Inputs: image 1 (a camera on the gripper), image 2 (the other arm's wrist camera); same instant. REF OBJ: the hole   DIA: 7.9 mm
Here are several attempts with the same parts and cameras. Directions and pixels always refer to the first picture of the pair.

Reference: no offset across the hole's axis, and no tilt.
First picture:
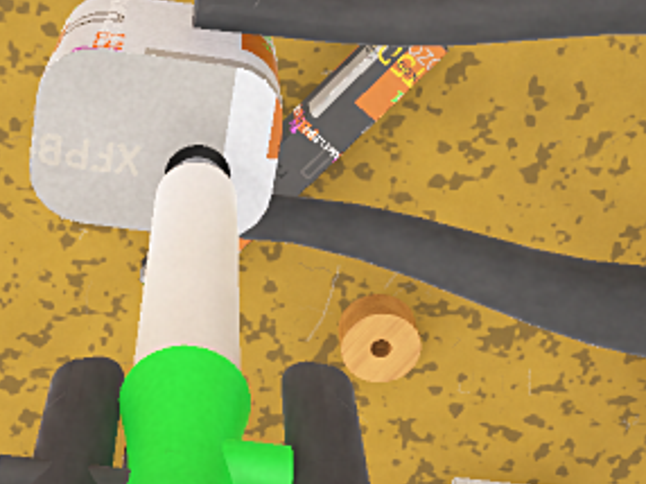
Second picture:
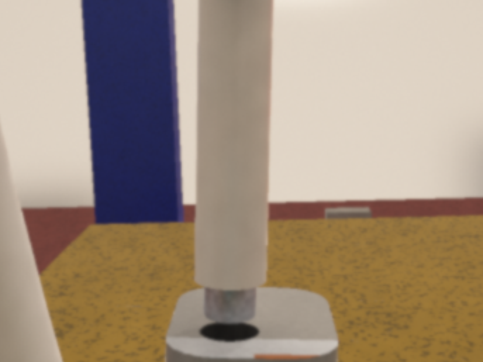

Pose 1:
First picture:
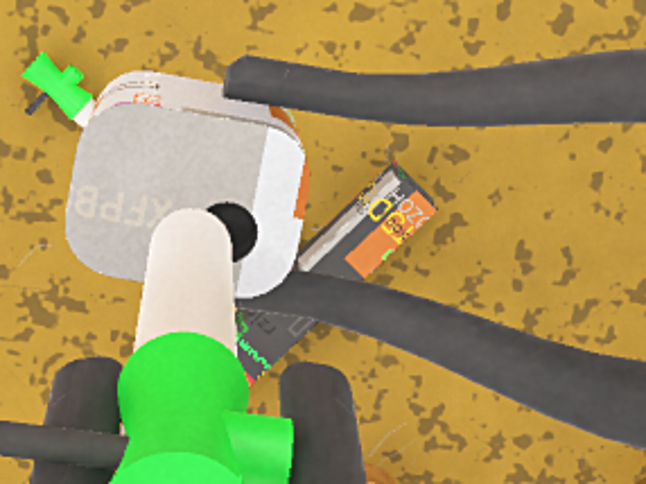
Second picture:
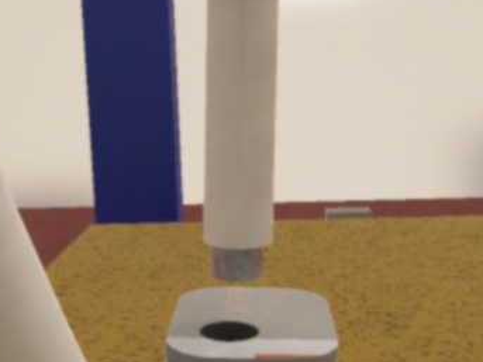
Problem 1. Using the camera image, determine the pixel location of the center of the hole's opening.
(226,232)
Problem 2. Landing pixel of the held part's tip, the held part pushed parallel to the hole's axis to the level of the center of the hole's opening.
(192,220)

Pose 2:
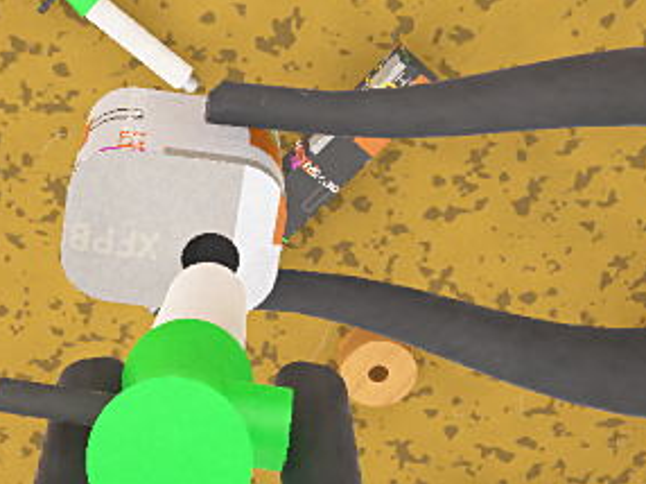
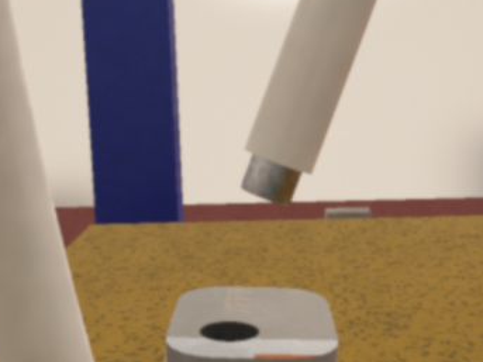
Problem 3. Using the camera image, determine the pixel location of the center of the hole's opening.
(210,259)
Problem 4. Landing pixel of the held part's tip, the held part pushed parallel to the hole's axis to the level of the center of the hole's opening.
(210,230)

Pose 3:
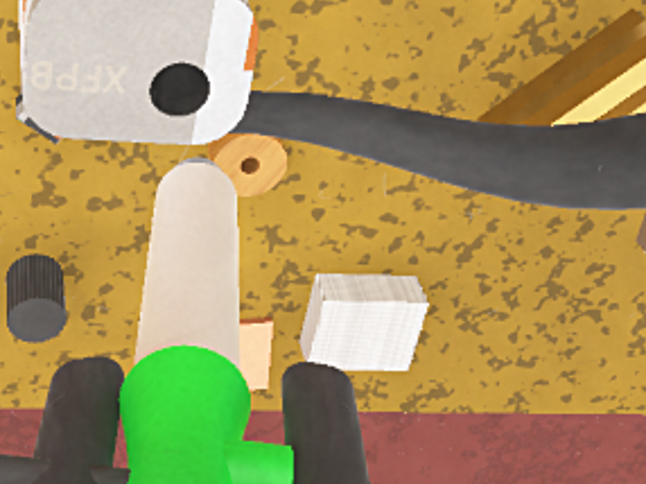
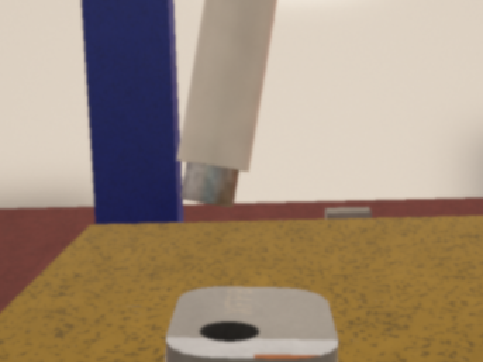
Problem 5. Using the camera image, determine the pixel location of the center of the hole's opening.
(180,90)
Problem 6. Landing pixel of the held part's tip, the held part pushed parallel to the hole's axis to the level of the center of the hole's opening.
(179,111)

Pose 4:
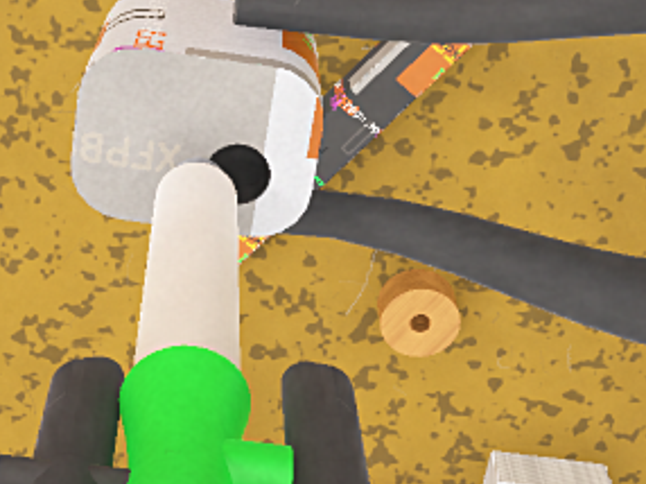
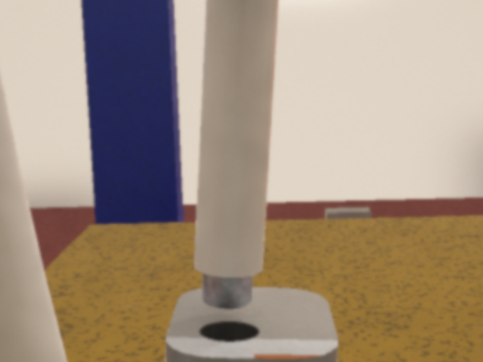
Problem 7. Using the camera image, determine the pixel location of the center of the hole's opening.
(237,174)
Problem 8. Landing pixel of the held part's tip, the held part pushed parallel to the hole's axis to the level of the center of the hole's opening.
(198,173)

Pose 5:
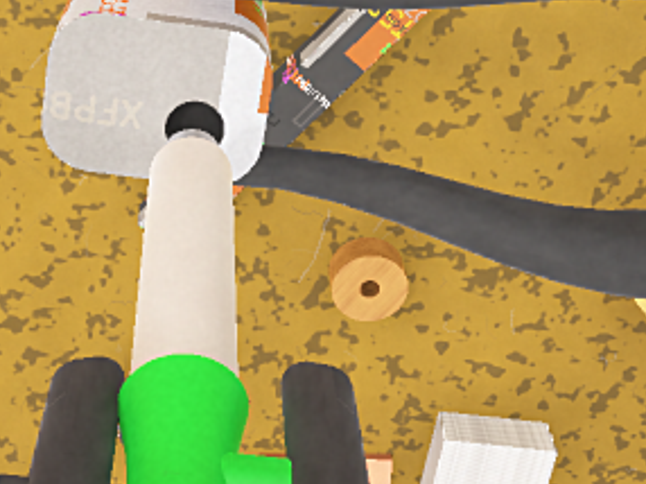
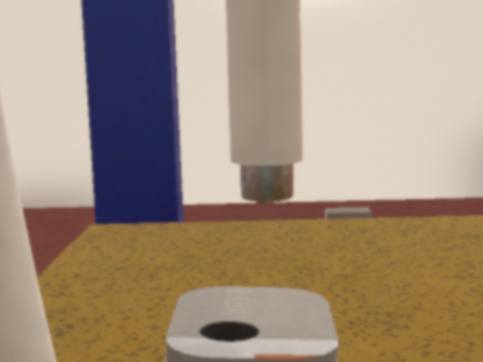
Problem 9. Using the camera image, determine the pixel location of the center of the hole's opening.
(194,128)
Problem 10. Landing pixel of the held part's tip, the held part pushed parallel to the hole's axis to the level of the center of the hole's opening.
(194,96)
